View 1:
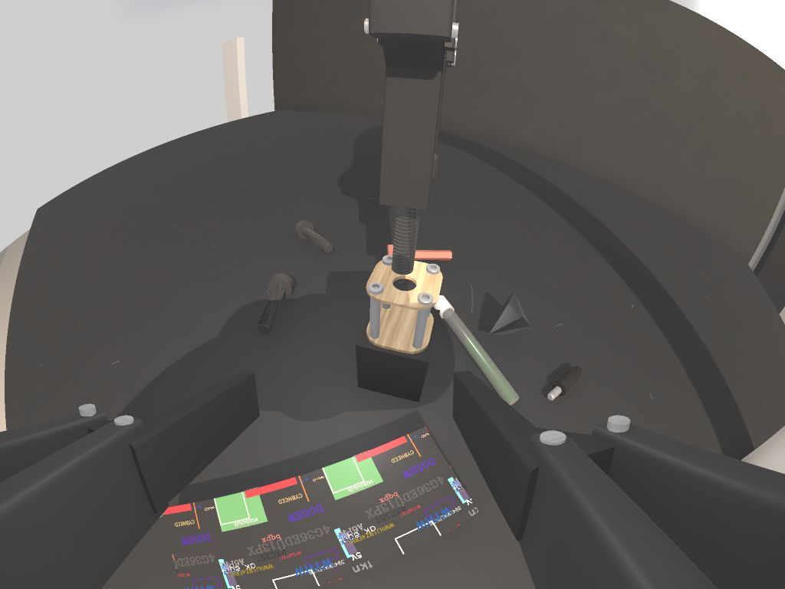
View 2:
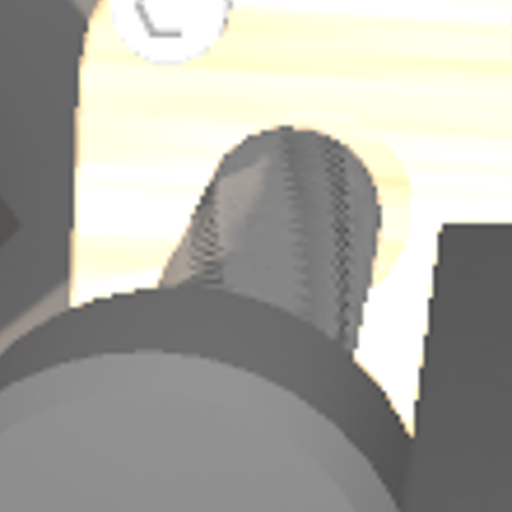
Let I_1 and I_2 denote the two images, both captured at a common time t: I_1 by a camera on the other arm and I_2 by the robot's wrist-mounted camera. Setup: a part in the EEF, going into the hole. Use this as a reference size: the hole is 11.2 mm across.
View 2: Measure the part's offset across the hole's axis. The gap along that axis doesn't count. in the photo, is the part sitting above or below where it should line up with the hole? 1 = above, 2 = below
1
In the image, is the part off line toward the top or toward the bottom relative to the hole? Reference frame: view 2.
Toward the top
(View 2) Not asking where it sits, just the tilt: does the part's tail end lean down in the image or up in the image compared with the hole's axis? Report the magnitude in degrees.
0°
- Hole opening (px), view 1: (404, 283)
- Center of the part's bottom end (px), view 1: (402, 269)
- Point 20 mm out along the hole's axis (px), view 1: (408, 246)
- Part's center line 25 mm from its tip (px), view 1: (407, 217)
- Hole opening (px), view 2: (316, 206)
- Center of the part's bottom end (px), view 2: (292, 214)
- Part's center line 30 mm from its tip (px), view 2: (223, 410)
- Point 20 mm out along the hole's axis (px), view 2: (244, 320)
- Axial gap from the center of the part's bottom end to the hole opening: 7.5 mm
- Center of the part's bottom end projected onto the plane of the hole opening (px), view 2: (317, 177)
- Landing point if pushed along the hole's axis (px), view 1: (401, 282)
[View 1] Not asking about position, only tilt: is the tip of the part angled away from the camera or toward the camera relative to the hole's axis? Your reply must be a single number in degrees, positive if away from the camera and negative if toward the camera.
-5
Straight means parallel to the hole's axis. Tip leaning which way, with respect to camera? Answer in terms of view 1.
Toward the camera.
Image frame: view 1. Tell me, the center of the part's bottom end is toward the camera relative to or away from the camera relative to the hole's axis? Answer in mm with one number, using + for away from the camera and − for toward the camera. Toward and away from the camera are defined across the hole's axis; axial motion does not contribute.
+0.3
